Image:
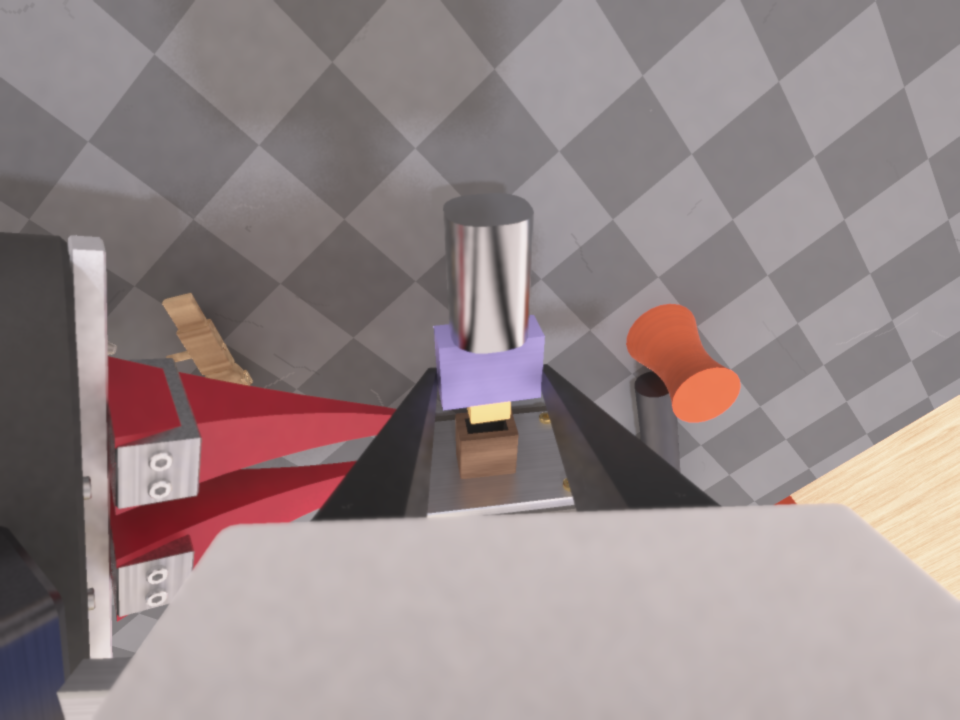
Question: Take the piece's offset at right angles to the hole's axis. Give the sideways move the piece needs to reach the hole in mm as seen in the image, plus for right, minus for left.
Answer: -0.7 mm
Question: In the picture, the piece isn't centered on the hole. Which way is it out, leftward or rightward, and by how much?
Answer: Rightward, 0.7 mm
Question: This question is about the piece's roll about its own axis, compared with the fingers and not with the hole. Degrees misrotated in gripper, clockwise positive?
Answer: -8.7°
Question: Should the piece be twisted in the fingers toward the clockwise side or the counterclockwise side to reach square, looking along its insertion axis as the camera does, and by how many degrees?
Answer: the clockwise side, 8.7 degrees
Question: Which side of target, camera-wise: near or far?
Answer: Near.
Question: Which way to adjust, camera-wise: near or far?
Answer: Far.
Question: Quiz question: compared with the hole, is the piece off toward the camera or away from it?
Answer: Toward it
